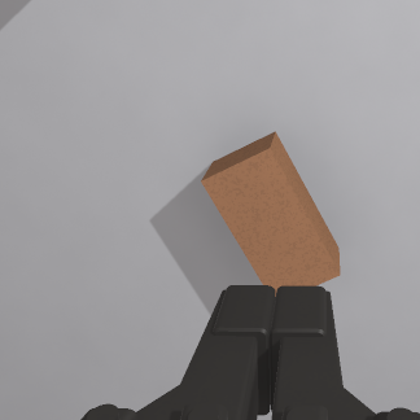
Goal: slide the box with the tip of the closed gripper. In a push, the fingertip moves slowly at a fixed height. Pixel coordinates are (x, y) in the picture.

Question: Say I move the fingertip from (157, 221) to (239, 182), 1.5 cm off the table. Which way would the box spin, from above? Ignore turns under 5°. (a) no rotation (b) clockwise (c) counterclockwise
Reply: b
